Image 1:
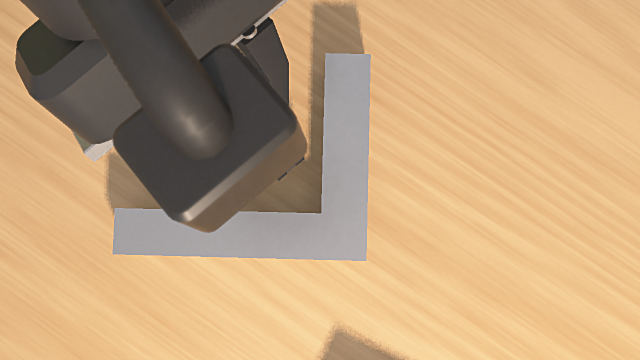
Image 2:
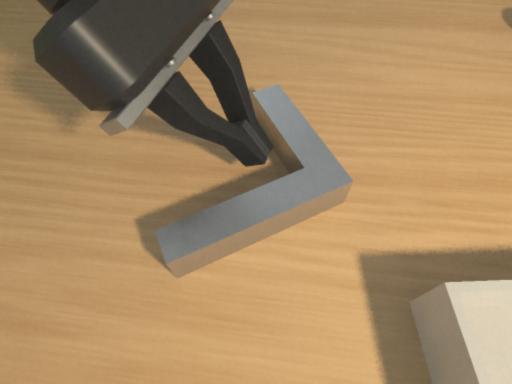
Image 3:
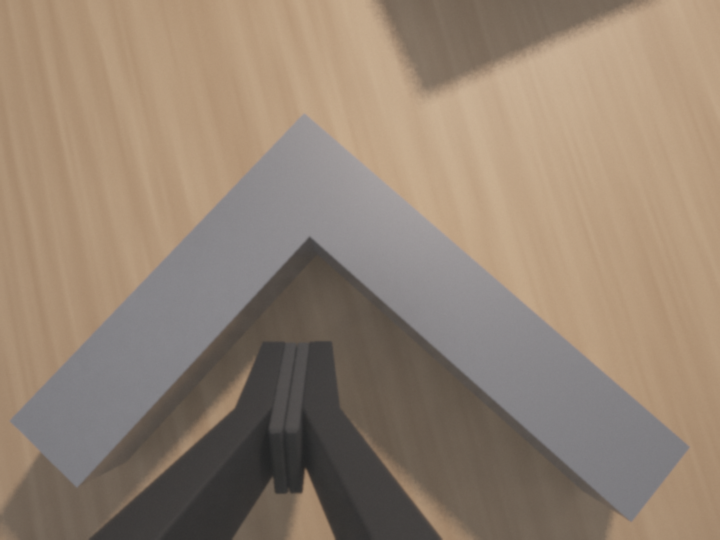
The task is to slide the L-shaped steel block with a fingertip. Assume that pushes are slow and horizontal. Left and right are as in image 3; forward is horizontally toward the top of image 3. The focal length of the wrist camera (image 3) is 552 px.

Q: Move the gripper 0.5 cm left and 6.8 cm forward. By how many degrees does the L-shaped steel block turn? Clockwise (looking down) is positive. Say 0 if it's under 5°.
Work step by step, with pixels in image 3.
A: The push goes from [299, 371] to [281, 63].
In image 3, it goes mostly up.
The center of mass is at [345, 317].
The push's line passes left of the center of mass.
Pushing up, left of the center of mass, turns it clockwise.
Answer: 33
